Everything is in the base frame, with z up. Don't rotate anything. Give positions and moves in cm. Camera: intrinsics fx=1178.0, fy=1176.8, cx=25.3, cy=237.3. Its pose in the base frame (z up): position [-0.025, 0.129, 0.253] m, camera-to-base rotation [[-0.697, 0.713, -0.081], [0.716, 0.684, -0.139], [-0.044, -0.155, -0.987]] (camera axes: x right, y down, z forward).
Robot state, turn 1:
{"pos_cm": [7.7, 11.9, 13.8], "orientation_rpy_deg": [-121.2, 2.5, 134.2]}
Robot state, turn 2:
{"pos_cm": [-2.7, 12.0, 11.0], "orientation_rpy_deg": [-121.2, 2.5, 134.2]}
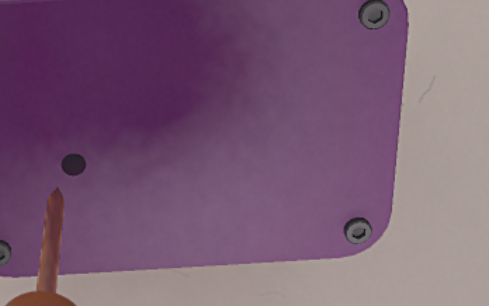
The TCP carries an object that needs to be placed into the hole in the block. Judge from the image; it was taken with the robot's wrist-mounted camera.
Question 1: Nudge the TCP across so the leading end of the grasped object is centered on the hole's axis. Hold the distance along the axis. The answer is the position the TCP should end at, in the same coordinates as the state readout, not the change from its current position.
[-2.9, 12.2, 11.0]
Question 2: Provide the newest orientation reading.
[-121.2, 2.5, 134.2]
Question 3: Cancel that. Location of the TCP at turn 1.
[7.7, 11.9, 13.8]
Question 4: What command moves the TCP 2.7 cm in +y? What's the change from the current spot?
[0.0, 2.7, 0.0]
